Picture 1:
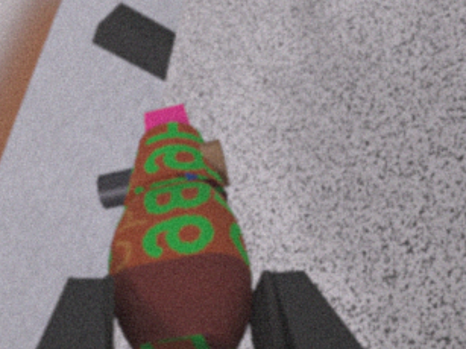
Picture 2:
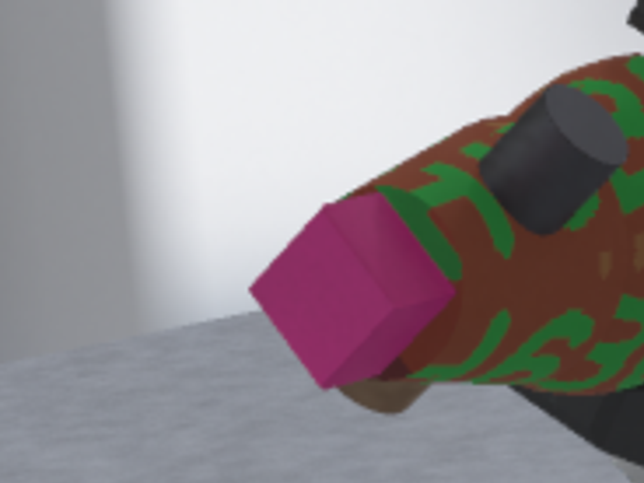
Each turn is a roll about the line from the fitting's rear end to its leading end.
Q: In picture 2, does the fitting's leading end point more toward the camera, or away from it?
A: Toward
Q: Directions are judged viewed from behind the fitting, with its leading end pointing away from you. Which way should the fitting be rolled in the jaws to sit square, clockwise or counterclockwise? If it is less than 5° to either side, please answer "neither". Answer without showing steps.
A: Clockwise
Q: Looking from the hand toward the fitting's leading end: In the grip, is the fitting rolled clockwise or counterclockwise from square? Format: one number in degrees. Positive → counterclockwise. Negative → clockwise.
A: +20
